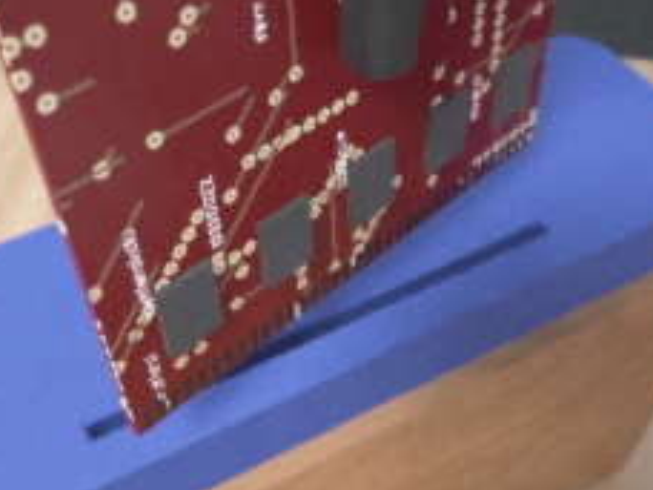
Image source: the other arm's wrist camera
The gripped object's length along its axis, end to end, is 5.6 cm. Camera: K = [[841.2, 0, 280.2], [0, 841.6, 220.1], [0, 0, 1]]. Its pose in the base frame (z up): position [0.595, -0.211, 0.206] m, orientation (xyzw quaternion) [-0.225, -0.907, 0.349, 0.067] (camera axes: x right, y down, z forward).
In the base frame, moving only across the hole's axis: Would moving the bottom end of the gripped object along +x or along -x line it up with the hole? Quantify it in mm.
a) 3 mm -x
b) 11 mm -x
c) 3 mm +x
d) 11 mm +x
c
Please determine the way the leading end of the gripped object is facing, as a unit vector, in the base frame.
[0.00, 0.10, -1.00]
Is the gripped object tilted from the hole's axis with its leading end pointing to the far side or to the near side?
Near side
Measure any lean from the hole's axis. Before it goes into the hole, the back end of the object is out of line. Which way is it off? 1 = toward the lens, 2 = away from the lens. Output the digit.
2
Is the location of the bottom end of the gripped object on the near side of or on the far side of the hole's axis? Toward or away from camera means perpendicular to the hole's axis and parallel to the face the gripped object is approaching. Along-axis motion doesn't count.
Far side
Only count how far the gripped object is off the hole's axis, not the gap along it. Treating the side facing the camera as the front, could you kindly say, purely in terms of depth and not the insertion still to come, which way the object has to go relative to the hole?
Toward the front
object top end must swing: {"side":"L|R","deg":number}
{"side":"R","deg":3}
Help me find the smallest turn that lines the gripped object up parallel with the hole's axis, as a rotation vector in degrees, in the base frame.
[-5, 0, 0]
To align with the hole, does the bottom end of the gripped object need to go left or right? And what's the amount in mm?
Left, 3 mm
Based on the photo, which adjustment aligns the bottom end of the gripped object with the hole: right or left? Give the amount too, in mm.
Left, 3 mm
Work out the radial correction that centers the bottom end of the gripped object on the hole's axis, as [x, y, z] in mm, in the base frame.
[3.2, -0.2, 0.0]
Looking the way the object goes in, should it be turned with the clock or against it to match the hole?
With it
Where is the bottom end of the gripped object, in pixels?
(359, 265)
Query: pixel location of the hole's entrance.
(337, 319)
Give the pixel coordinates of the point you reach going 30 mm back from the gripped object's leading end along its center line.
(357, 77)
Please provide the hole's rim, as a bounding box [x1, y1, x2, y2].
[91, 221, 546, 436]
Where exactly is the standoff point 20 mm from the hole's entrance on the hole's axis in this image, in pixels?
(339, 227)
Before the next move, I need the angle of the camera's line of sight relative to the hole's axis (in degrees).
35 degrees
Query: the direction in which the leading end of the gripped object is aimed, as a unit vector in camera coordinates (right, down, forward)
[0.07, 0.72, 0.68]
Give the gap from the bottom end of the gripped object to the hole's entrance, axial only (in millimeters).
11 mm
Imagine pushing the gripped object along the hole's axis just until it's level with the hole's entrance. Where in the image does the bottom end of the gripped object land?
(357, 311)
